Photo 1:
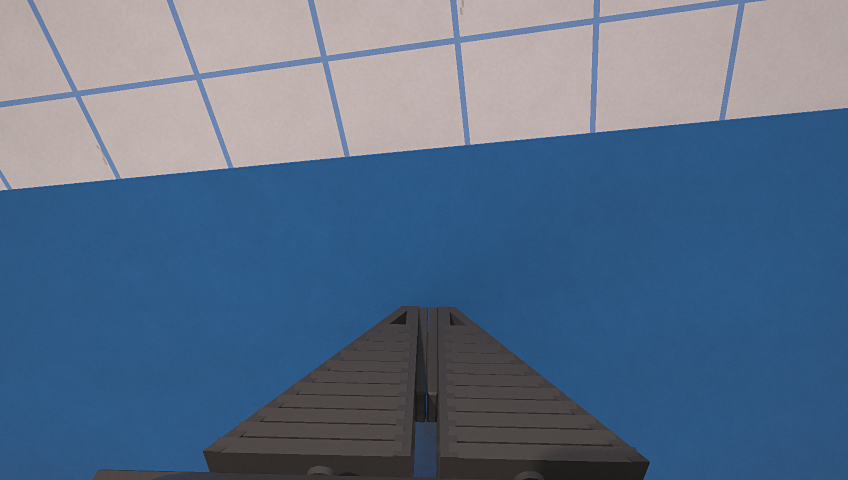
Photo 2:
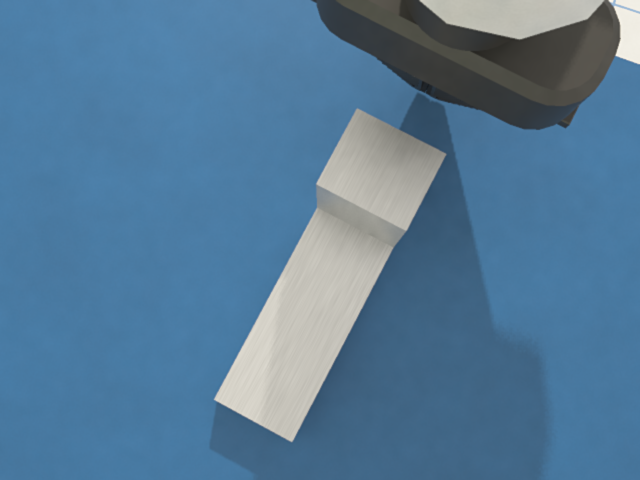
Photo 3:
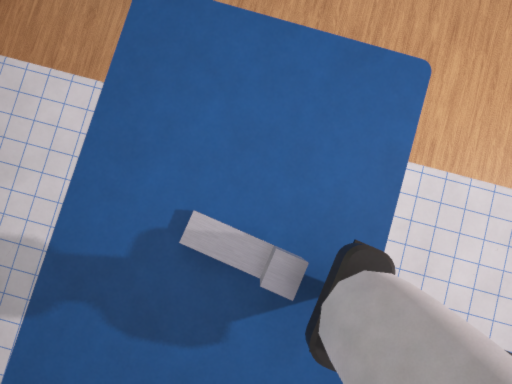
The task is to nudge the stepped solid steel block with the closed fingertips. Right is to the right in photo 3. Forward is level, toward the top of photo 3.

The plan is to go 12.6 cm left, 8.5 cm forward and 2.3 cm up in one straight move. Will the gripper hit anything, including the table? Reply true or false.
true
